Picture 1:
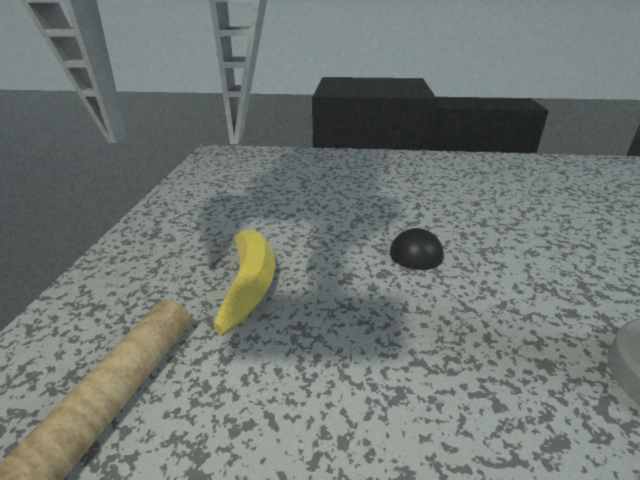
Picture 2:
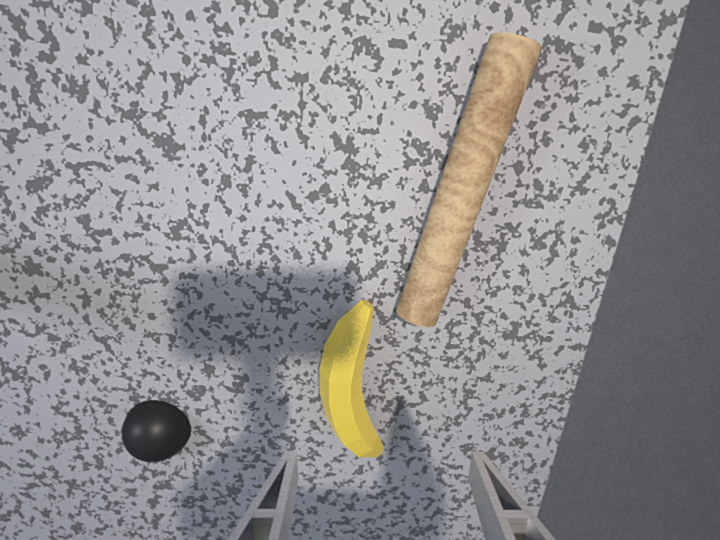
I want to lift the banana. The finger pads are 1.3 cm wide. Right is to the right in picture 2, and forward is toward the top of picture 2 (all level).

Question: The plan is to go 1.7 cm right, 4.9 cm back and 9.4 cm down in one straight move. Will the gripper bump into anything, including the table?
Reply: No.
